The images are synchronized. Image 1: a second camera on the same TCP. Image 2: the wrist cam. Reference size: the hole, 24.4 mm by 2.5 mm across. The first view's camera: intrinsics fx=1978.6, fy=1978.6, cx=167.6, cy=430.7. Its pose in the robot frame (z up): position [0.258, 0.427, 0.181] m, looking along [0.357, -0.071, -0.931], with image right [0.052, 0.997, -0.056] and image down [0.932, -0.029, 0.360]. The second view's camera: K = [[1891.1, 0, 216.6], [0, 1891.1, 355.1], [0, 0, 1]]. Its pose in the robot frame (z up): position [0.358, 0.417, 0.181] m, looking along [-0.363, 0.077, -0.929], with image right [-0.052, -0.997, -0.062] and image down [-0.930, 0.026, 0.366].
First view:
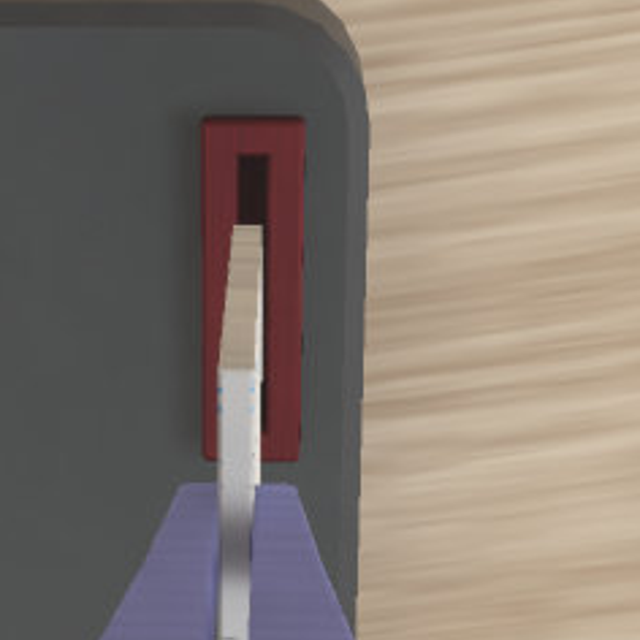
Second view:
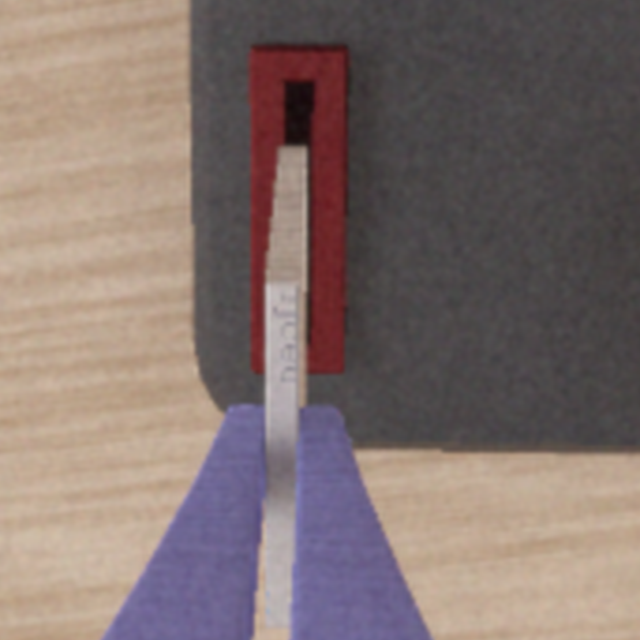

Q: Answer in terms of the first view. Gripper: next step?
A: It's lined up and straight, so guide it straight in.
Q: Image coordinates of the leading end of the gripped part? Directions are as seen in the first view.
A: (247, 378)
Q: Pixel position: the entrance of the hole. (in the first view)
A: (251, 297)
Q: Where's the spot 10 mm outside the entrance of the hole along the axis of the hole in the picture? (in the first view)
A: (249, 334)
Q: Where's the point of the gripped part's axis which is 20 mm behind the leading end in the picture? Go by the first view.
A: (240, 480)
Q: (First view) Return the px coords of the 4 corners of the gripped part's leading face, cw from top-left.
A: (233, 224), (262, 224), (259, 523), (233, 522)
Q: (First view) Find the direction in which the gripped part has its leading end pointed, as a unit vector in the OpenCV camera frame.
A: [0.06, -0.36, 0.93]
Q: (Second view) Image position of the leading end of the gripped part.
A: (292, 295)
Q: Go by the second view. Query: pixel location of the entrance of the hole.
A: (298, 217)
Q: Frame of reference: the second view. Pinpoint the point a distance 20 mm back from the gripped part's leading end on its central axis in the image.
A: (286, 391)
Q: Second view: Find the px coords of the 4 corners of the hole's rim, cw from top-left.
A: (284, 82), (313, 82), (311, 345), (283, 345)
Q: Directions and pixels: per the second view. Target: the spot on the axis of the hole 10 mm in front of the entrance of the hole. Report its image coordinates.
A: (295, 252)
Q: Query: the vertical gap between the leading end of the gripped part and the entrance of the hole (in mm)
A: 20.5
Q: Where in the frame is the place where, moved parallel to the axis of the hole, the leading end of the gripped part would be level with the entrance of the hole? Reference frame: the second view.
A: (298, 217)
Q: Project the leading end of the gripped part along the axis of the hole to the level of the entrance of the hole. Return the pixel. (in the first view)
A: (251, 297)
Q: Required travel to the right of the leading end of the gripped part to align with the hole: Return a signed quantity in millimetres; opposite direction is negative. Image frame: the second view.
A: 0.0
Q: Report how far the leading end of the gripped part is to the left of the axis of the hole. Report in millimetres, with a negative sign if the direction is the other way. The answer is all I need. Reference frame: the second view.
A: 0.0
